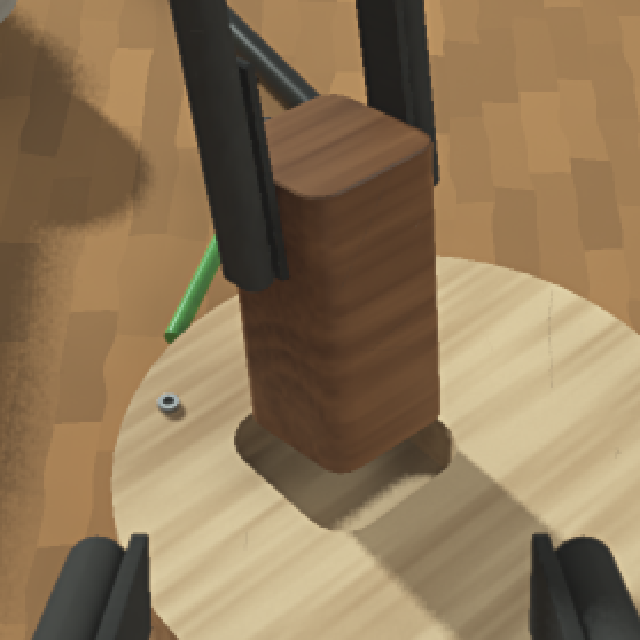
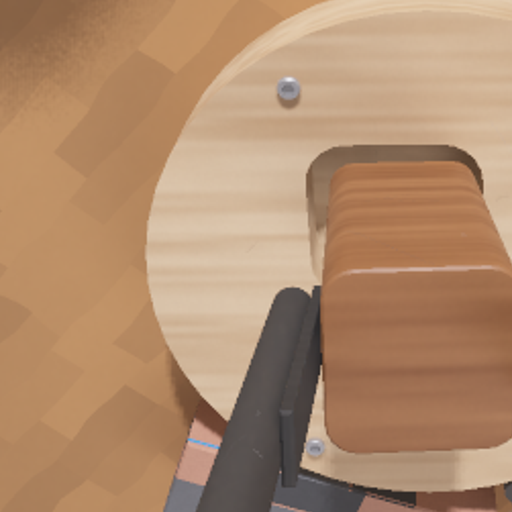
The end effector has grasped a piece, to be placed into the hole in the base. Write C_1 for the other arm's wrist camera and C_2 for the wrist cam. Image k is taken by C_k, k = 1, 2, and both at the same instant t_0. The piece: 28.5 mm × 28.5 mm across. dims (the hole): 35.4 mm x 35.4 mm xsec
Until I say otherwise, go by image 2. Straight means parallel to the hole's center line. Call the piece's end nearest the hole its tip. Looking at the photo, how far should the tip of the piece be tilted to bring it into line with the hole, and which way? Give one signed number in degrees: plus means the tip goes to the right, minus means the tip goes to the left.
3°
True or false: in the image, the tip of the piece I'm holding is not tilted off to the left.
False
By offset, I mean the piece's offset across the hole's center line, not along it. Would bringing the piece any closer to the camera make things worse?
Yes
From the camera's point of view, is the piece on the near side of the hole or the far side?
The near side.
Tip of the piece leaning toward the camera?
No
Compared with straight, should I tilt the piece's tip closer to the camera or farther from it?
Closer to the camera.
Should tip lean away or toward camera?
toward
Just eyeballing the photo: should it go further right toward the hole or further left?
It should go further left.
